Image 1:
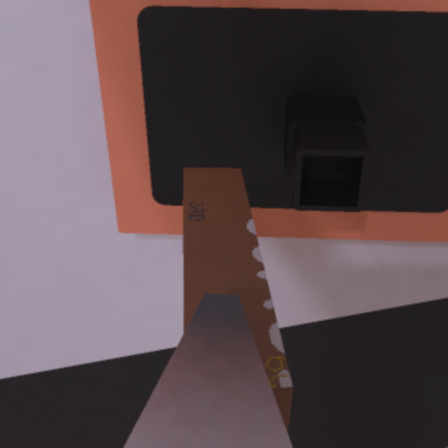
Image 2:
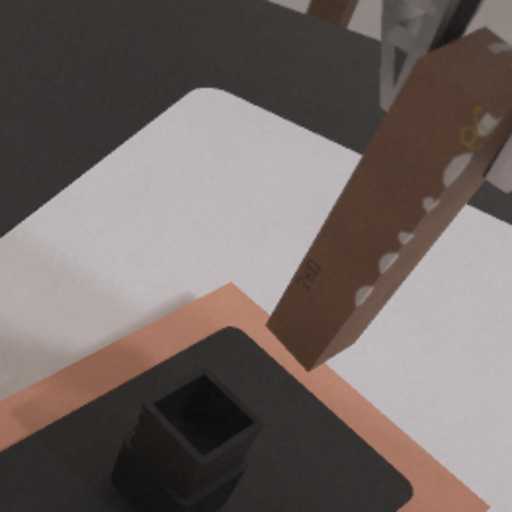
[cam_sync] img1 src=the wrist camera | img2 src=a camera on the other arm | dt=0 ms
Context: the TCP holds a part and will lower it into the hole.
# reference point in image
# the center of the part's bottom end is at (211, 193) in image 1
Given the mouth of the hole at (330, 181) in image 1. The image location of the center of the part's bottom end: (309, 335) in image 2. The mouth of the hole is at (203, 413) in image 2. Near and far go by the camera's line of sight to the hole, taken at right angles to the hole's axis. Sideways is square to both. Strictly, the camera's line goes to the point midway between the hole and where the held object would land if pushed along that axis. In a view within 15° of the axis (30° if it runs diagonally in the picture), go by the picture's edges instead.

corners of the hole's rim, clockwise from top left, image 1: (302, 155), (363, 156), (357, 207), (299, 205)
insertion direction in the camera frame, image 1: [0.03, -0.48, 0.88]
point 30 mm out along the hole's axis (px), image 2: (238, 337)
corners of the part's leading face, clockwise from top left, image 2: (266, 326), (310, 300), (351, 343), (307, 371)
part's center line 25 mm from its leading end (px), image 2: (345, 281)
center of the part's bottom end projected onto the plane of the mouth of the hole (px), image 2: (297, 354)
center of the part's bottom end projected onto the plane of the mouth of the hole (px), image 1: (213, 178)
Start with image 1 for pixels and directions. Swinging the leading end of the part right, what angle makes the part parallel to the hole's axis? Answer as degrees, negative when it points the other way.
+8
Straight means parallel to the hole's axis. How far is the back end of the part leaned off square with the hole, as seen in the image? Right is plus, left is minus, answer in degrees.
8°
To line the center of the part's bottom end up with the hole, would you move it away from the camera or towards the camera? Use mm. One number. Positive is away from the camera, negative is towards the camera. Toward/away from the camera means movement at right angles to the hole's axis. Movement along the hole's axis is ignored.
+1.7
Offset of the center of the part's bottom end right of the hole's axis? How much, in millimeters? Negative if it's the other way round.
-38.3
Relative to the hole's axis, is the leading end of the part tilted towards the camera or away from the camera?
away
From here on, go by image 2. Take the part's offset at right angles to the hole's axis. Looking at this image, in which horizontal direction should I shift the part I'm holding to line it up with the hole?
To the left.
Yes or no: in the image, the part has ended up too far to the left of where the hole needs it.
No
